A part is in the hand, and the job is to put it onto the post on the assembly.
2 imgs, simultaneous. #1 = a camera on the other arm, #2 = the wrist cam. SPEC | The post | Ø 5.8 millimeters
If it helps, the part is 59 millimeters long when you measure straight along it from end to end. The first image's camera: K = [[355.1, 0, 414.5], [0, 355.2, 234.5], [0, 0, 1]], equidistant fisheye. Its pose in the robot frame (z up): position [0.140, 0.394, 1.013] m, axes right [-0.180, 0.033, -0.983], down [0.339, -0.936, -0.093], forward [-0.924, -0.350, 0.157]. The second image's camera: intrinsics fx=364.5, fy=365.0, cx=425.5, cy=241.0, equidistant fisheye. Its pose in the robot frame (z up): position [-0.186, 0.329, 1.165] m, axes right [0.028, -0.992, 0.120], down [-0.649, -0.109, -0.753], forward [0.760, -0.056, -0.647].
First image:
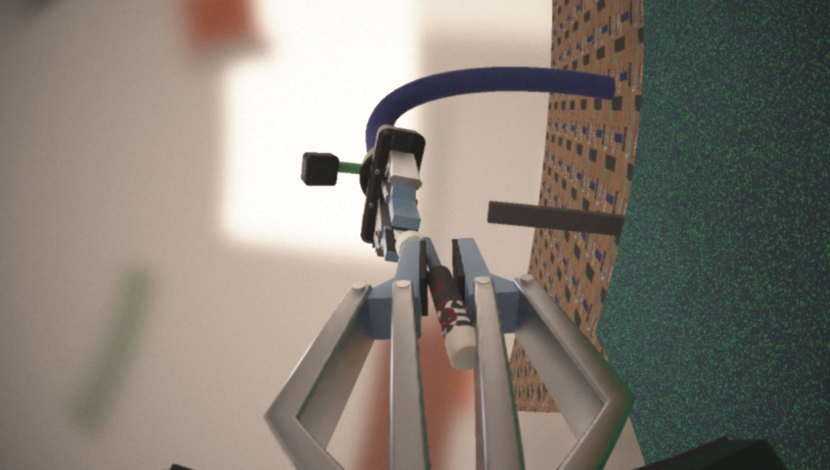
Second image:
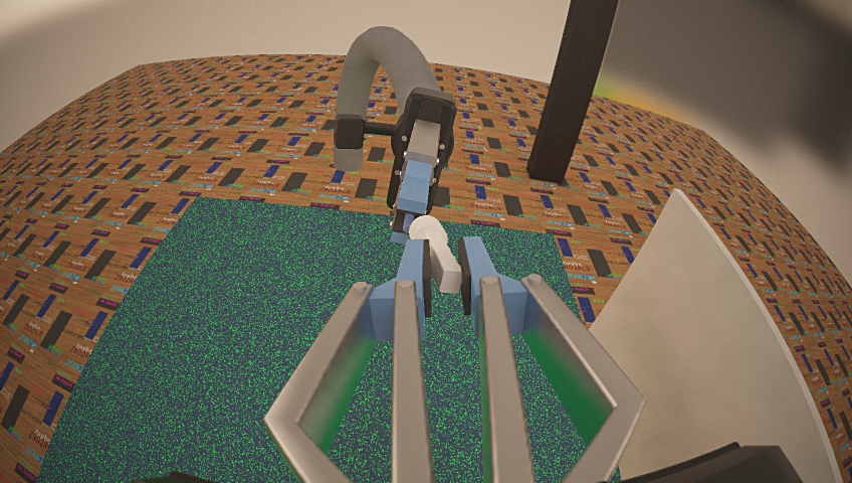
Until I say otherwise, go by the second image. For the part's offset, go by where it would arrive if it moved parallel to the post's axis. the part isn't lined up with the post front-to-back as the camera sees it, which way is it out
forward, toward the camera
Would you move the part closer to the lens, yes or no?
No
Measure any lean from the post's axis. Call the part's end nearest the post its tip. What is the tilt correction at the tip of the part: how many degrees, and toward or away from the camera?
2° toward the camera
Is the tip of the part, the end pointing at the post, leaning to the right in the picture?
No
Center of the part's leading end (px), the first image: (415, 251)
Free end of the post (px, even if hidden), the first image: (425, 241)
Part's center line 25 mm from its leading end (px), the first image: (408, 241)
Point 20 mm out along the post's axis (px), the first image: (420, 227)
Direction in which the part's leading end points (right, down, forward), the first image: [0.17, 0.19, -0.97]
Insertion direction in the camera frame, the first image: [0.12, 0.37, -0.92]
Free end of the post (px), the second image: (407, 229)
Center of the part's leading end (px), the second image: (425, 230)
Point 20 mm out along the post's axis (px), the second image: (405, 244)
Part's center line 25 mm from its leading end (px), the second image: (434, 248)
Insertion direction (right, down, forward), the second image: [0.01, -0.40, 0.92]
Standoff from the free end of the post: 8.7 mm
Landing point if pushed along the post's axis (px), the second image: (425, 225)
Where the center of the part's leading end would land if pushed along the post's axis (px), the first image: (417, 258)
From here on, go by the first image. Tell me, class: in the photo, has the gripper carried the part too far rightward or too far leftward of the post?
It has carried it too far leftward.
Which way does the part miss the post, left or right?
left
